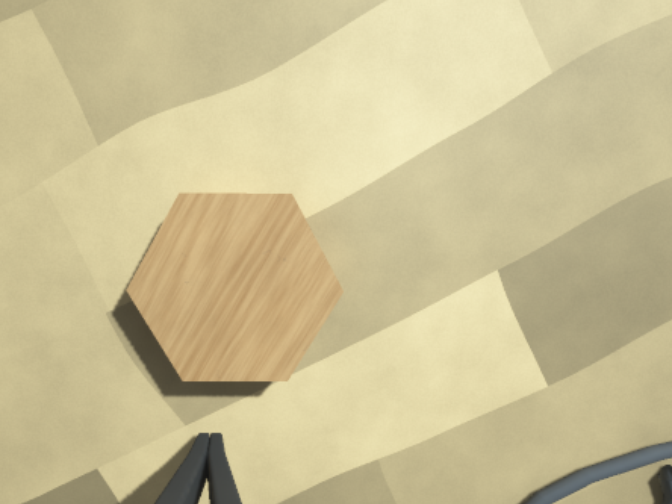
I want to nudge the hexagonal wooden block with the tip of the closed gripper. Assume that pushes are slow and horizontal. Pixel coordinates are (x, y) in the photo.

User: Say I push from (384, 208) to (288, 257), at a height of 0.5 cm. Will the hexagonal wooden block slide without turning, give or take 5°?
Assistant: Yes.
